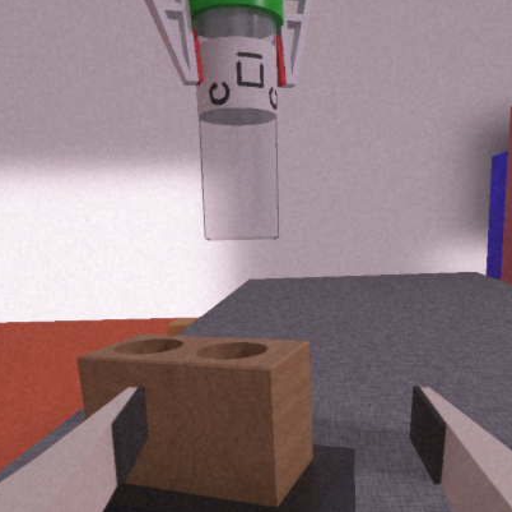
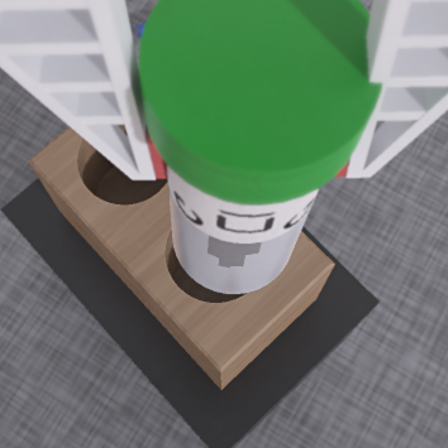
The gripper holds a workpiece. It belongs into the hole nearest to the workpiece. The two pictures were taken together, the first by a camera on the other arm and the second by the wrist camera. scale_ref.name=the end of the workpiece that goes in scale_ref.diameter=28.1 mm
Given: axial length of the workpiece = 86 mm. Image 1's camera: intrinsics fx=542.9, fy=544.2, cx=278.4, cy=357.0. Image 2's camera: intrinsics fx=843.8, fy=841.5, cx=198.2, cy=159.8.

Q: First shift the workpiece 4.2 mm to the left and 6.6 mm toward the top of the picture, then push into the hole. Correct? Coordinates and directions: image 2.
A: No. Tilt the workpiece's upper end 2 deg to the left, pivoting on its tip. Then make that move, and slide it straight in.
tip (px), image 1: [242, 240]
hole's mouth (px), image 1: [232, 350]
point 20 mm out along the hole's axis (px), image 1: [228, 300]
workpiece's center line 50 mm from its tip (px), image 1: [237, 94]
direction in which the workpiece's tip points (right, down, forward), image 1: [0.02, 0.98, 0.21]
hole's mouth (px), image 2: [216, 252]
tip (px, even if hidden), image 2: [232, 235]
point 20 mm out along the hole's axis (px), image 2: [215, 233]
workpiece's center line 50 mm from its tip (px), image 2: [245, 155]
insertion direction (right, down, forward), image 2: [0.03, 0.35, 0.94]
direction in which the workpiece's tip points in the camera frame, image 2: [-0.01, 0.37, 0.93]
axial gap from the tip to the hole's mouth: 42.7 mm
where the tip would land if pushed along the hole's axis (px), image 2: [231, 275]
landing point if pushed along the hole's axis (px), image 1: [248, 352]

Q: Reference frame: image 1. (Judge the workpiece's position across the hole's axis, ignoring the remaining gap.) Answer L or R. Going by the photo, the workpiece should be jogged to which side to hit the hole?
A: L
